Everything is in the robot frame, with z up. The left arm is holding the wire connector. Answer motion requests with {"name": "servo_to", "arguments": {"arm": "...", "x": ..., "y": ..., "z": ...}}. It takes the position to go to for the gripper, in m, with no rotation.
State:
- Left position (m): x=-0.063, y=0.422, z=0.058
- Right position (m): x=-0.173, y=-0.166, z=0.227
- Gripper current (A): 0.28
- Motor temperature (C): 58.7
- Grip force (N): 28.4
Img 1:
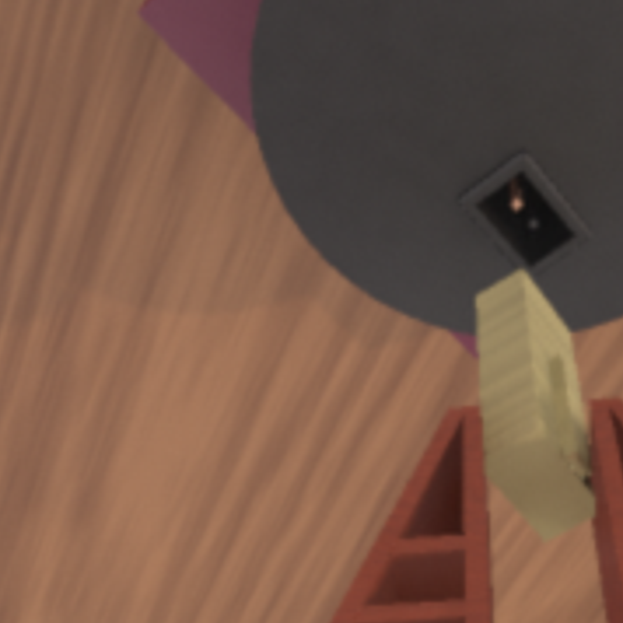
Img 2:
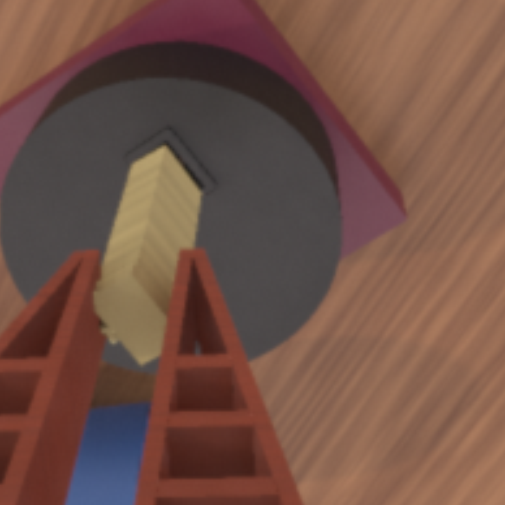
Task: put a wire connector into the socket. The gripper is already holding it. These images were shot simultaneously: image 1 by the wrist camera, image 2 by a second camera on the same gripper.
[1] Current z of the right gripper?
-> 0.227

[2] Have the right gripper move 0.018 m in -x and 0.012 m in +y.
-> {"name": "servo_to", "arguments": {"arm": "right", "x": -0.191, "y": -0.154, "z": 0.227}}
